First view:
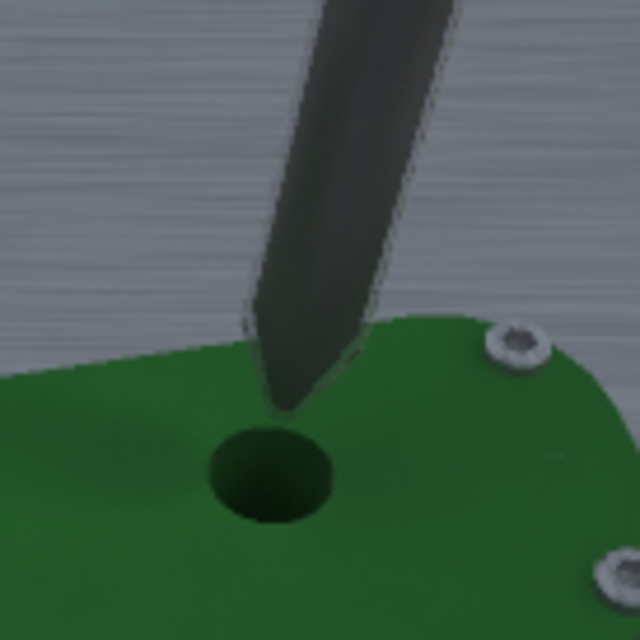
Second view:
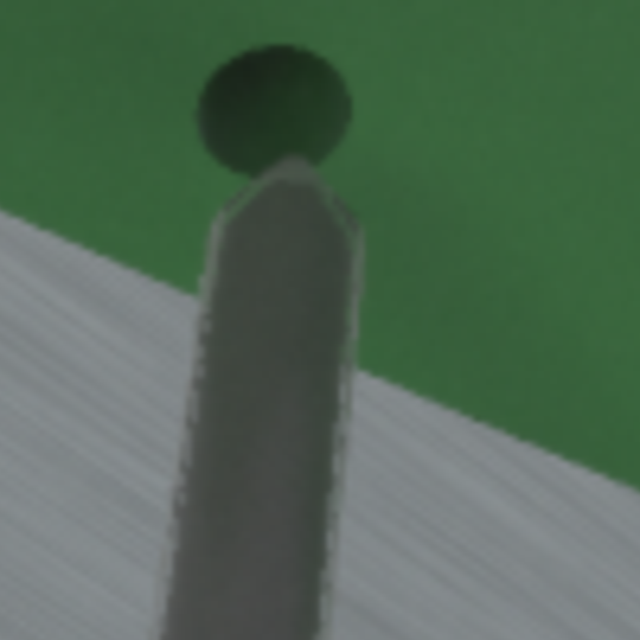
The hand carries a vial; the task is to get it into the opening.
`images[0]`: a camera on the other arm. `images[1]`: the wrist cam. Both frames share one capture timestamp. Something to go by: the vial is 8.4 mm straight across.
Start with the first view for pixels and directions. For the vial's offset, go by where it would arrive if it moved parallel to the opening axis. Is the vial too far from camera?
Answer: No
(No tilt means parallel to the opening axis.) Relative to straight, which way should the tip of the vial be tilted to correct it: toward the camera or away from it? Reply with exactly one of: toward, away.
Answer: away
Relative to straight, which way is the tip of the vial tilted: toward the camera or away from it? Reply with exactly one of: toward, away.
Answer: toward
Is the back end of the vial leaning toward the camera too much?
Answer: No
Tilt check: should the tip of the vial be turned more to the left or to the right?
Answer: right
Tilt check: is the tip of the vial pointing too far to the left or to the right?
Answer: left
